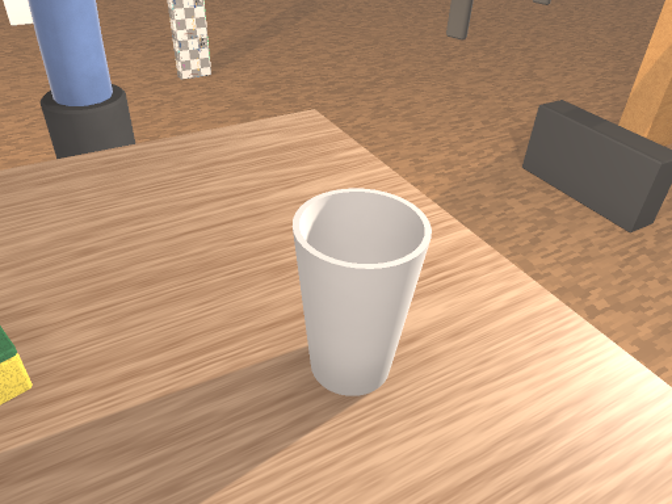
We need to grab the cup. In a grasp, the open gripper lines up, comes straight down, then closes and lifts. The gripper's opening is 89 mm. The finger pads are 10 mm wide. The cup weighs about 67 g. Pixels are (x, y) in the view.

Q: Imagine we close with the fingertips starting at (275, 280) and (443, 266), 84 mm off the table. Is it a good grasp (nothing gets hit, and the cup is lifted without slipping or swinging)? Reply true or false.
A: true
